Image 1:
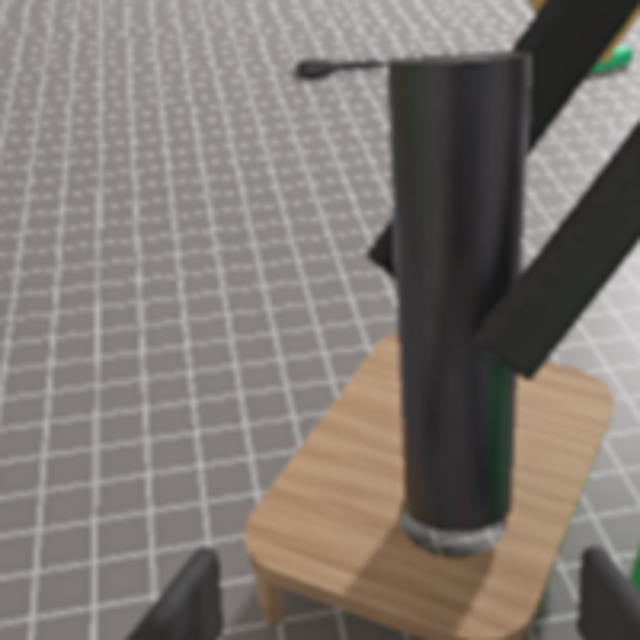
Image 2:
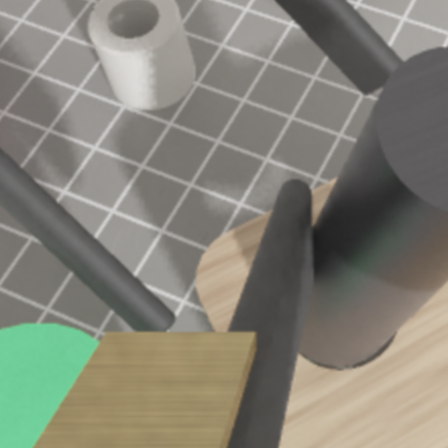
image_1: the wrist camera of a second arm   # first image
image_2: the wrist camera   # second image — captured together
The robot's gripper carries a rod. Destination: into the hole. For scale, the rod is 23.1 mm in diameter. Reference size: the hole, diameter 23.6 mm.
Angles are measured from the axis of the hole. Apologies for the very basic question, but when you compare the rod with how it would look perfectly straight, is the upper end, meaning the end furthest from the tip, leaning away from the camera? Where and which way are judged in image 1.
Yes
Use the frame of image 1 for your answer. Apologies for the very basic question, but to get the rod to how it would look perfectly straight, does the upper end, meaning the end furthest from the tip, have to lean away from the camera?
No
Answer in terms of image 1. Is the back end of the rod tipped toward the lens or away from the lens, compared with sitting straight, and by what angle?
Away from the lens, 16°
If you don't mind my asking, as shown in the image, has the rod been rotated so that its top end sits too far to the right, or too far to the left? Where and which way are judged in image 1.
Its top end sits 4° too far to the left.
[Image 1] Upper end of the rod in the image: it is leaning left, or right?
left
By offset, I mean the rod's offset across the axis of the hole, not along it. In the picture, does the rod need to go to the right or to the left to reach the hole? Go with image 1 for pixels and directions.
It needs to go to the left.
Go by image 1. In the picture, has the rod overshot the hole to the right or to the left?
It has overshot to the right.
